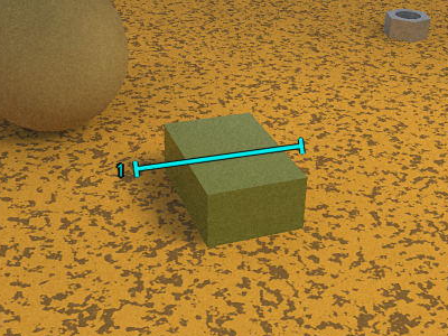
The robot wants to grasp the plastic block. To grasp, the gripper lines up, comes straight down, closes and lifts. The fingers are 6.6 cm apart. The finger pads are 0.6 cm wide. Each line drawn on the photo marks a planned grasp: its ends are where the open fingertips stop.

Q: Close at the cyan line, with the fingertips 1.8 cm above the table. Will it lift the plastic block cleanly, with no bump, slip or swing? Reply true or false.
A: true
